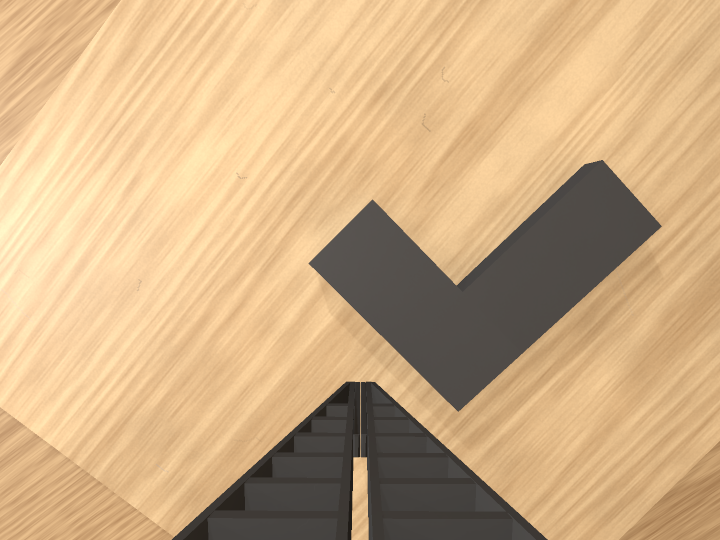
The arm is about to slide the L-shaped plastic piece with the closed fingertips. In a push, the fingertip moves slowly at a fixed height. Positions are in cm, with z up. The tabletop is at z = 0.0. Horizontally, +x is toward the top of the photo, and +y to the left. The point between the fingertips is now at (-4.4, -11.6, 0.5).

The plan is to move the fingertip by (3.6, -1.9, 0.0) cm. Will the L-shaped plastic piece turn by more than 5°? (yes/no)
yes

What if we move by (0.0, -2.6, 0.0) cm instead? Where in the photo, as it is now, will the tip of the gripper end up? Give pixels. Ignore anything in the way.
(433, 390)
